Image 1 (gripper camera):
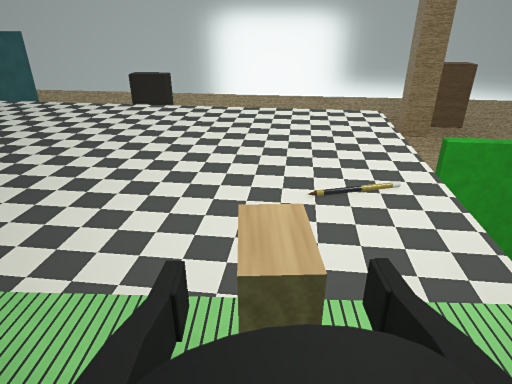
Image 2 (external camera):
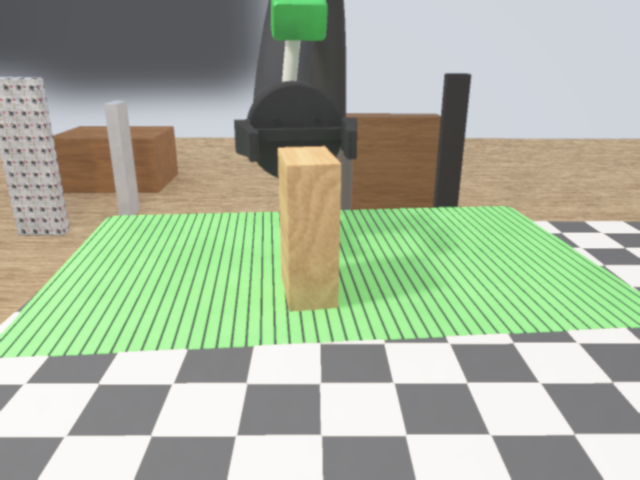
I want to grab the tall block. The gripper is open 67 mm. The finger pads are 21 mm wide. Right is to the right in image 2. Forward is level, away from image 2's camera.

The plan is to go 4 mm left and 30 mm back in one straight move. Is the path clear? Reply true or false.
true
